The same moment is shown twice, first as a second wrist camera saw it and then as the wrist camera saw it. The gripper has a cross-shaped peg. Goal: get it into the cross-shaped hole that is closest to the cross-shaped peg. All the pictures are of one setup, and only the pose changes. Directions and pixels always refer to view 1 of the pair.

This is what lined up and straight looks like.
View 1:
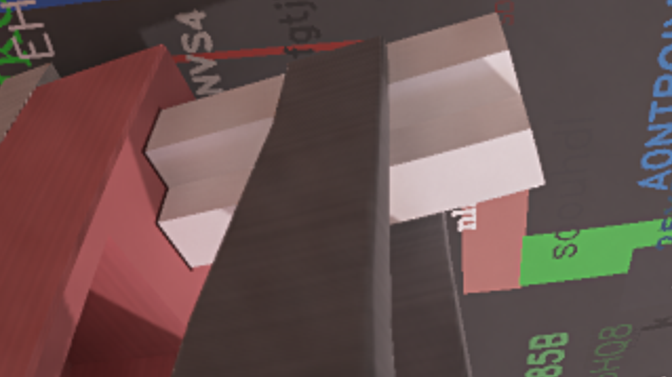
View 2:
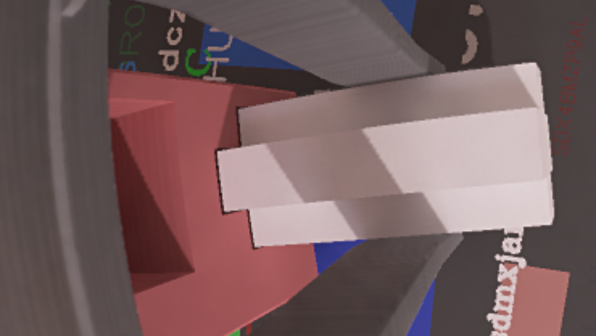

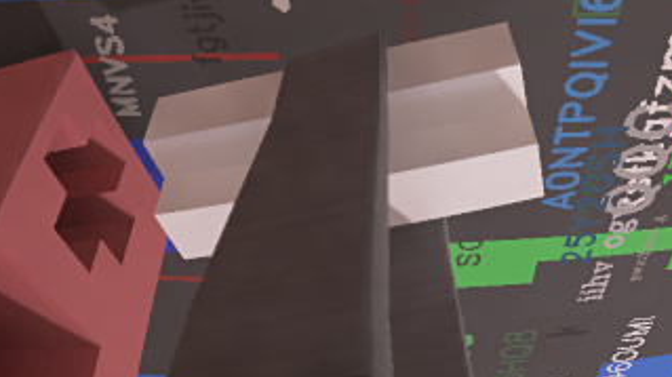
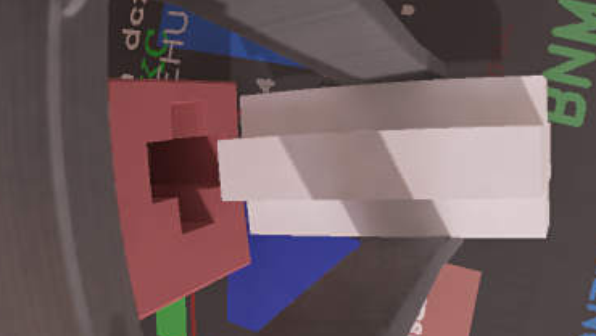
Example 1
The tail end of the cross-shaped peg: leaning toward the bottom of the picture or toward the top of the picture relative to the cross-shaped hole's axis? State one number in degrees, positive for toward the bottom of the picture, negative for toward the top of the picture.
0
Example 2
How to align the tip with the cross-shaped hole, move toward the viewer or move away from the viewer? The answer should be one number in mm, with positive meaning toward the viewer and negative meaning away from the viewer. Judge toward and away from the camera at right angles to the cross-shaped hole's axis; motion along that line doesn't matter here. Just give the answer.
-0.2
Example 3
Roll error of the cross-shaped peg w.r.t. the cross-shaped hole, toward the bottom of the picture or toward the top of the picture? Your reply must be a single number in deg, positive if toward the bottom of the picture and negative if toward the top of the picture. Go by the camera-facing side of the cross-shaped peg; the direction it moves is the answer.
0
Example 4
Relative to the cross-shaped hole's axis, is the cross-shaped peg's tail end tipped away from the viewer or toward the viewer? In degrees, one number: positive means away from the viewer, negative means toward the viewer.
0
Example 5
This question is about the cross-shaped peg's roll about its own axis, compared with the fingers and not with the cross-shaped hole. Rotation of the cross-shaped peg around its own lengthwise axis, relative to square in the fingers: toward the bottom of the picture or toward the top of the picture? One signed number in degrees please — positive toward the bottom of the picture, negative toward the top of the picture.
3
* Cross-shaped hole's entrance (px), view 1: [93, 191]
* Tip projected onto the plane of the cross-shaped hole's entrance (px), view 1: [93, 193]
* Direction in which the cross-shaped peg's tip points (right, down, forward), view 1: [-0.97, 0.21, 0.10]

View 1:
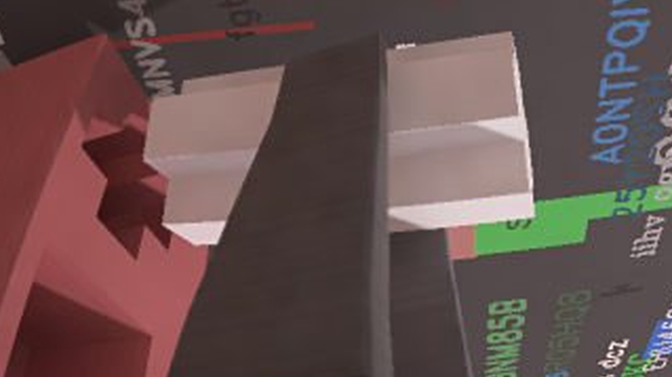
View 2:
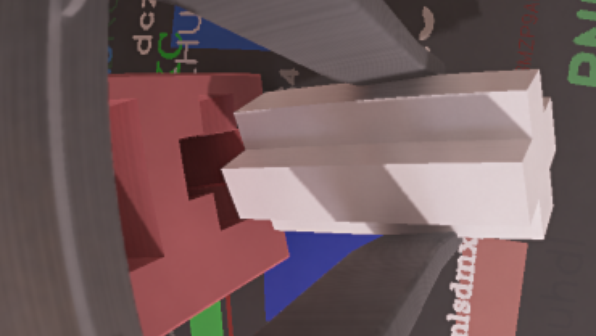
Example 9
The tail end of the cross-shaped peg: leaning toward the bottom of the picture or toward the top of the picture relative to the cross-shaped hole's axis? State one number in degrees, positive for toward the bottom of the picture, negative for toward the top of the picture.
8
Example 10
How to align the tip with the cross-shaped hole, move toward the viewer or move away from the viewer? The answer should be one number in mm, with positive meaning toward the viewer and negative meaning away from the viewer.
5.1
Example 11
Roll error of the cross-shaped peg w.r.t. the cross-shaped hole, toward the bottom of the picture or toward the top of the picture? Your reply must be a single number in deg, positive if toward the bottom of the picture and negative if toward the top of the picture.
19
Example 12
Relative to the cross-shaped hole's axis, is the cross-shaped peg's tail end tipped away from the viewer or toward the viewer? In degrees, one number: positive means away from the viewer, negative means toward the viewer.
-3
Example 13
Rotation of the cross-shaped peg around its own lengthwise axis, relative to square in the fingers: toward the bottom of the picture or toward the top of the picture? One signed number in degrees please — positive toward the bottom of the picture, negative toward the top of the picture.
24
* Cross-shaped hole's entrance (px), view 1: [134, 177]
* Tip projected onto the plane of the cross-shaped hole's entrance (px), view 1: [142, 173]
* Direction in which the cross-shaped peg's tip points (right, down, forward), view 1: [-0.97, 0.14, 0.20]

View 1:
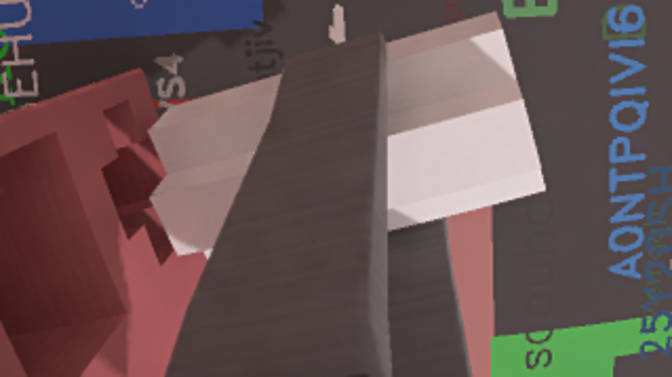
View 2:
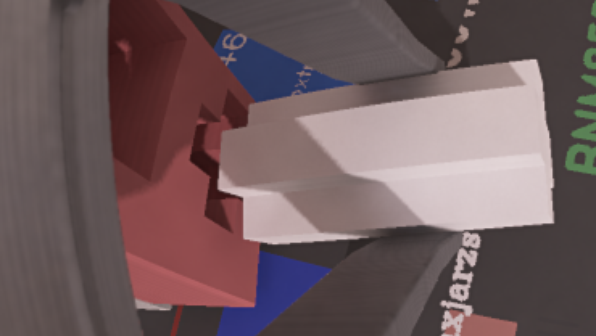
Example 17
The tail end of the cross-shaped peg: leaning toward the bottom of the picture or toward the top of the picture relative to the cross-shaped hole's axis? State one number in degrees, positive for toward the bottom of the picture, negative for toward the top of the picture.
2
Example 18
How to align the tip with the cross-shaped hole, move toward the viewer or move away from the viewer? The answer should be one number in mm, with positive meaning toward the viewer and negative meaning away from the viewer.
1.8
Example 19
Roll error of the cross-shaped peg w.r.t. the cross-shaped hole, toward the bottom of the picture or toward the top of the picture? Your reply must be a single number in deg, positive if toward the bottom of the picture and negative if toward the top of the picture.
10
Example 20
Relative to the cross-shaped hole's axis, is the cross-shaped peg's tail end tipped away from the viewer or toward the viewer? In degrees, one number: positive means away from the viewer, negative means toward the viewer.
-8
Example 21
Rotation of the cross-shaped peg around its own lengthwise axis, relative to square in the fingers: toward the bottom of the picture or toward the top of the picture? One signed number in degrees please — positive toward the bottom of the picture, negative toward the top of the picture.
-16
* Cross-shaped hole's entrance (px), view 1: [142, 181]
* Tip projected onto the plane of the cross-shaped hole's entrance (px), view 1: [150, 199]
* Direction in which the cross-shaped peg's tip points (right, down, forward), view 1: [-0.95, 0.27, 0.14]

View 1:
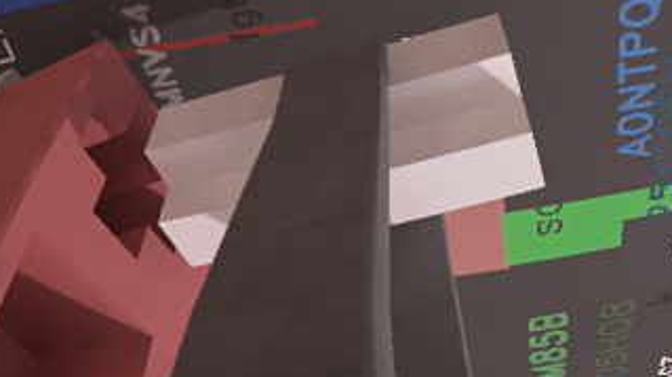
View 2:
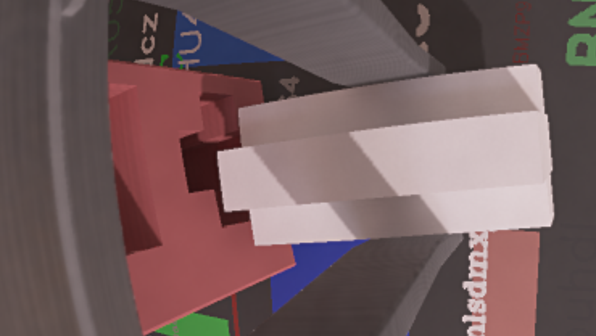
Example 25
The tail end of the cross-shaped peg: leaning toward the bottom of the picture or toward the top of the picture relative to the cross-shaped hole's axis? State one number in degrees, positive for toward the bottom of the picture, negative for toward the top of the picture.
5
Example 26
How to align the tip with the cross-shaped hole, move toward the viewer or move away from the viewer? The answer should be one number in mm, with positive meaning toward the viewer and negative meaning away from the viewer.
4.2
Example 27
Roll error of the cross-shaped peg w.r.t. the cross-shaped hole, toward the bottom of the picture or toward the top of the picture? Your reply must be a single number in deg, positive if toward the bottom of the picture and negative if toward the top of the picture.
1
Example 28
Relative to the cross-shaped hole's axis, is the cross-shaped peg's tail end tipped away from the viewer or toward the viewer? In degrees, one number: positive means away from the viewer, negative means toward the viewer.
3
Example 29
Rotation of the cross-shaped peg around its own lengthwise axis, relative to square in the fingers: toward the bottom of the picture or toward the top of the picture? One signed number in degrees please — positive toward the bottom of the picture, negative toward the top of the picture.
1
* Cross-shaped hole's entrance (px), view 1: [136, 178]
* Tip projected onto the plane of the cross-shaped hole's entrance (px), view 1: [153, 199]
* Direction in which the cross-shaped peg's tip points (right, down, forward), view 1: [-0.95, 0.27, 0.14]
